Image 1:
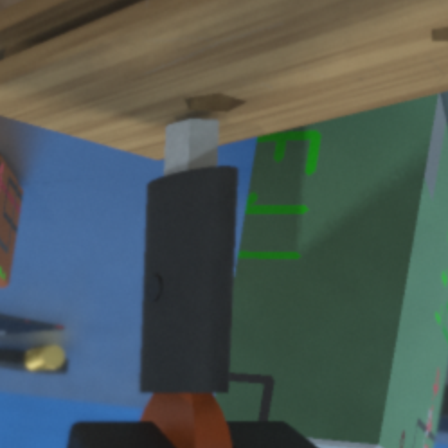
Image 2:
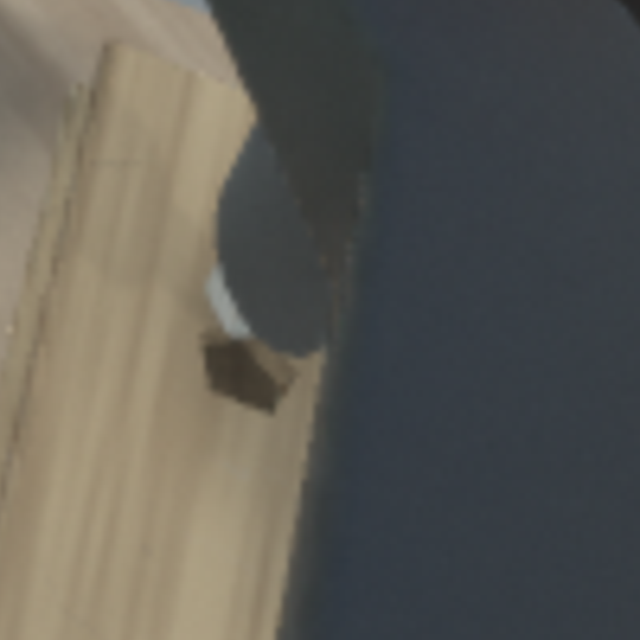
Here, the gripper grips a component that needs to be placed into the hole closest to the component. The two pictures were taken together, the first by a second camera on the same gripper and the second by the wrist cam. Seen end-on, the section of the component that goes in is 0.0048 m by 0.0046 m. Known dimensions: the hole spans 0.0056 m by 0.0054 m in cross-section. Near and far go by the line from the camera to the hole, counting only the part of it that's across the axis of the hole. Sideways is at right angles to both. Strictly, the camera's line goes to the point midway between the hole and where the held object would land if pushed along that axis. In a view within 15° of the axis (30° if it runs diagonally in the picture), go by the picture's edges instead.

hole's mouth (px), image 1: (213, 103)
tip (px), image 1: (193, 123)
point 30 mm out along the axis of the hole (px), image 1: (163, 412)
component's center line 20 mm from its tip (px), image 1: (184, 327)
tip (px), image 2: (250, 304)
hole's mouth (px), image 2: (246, 366)
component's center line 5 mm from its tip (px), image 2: (277, 257)
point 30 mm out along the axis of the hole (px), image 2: (533, 69)
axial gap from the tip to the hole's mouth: 1.2 mm
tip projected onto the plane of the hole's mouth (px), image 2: (241, 314)
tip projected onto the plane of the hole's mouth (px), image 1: (195, 111)

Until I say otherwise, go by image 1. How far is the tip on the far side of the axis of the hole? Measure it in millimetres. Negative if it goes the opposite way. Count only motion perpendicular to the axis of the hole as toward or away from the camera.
2.7

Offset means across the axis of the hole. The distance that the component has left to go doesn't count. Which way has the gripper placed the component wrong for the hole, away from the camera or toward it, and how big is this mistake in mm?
Away from the camera, 2.7 mm.

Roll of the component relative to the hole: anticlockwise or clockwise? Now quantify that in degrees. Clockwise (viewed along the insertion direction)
15.2° anticlockwise

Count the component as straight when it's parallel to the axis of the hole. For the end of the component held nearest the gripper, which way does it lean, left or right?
right

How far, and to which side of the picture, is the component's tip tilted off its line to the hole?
6.4° to the left

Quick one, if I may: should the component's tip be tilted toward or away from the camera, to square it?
Away

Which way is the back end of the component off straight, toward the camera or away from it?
Away from the camera, by 5.5°.

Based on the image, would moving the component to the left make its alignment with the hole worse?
Yes

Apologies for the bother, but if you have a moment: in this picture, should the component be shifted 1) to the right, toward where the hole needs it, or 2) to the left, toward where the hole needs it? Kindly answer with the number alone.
1
